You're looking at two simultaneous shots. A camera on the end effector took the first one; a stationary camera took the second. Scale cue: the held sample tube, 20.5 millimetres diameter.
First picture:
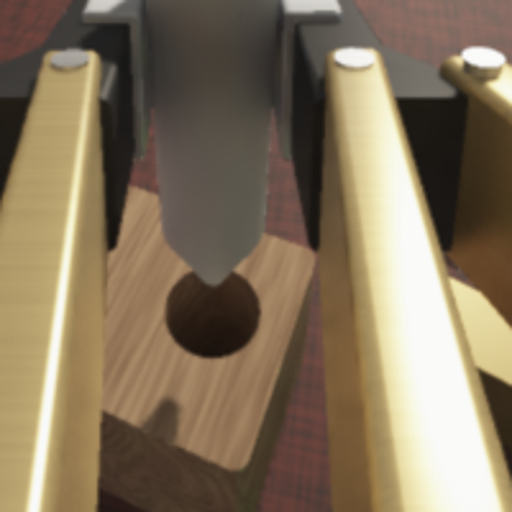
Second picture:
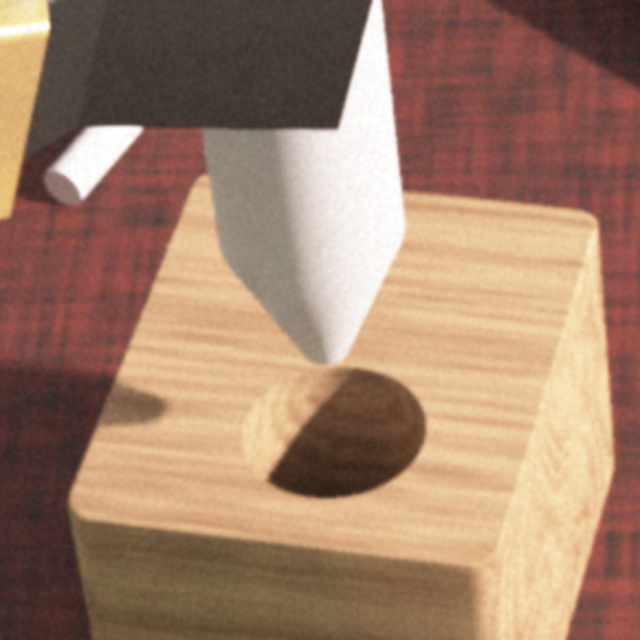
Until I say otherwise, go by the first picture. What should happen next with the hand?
It's lined up and straight, so slide it straight in.
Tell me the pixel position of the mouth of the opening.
[212, 310]
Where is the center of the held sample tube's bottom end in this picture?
[213, 274]
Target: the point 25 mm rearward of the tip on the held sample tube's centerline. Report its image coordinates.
[212, 198]
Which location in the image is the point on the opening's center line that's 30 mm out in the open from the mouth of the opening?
[211, 226]
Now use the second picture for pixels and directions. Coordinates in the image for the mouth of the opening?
[334, 431]
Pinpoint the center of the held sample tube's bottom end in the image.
[325, 349]
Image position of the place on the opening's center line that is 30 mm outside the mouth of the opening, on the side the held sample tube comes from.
[310, 242]
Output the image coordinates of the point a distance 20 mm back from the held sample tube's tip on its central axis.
[309, 220]
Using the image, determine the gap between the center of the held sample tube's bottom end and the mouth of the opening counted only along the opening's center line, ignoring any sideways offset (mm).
13.6
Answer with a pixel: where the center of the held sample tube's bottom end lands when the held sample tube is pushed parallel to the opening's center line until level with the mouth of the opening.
[336, 433]
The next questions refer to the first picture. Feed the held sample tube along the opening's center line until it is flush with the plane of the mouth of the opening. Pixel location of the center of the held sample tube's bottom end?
[213, 309]
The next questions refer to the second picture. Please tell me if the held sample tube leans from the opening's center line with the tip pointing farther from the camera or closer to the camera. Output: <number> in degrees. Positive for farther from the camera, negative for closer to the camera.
0
